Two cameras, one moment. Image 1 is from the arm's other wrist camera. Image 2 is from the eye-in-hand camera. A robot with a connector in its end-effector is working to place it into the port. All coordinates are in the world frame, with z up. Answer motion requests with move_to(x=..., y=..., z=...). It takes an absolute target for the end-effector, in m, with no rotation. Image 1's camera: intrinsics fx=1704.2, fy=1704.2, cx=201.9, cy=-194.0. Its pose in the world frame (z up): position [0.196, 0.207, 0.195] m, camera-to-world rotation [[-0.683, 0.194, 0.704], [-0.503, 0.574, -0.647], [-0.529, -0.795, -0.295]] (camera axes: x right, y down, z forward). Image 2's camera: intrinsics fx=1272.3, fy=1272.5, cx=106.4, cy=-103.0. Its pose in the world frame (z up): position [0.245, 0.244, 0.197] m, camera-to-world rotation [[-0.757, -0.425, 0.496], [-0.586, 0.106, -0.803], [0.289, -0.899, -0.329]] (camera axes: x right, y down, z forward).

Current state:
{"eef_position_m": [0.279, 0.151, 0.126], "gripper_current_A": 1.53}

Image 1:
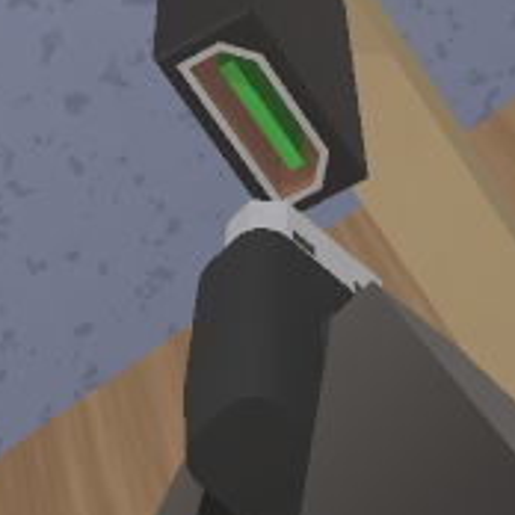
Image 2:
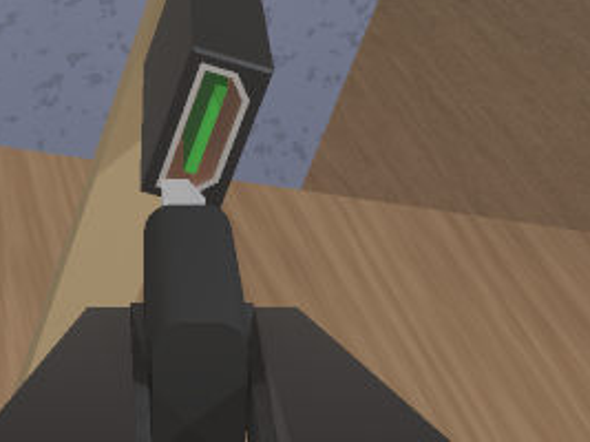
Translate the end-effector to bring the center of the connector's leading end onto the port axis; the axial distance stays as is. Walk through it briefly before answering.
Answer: Now at [0.279, 0.151, 0.126]
Move by [0.000, 0.000, 0.008]
x: 0.279 + 0.000 = 0.279
y: 0.151 + 0.000 = 0.151
z: 0.126 + 0.008 = 0.134
So: move_to(x=0.279, y=0.151, z=0.134)
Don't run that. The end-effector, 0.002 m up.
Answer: move_to(x=0.279, y=0.151, z=0.128)
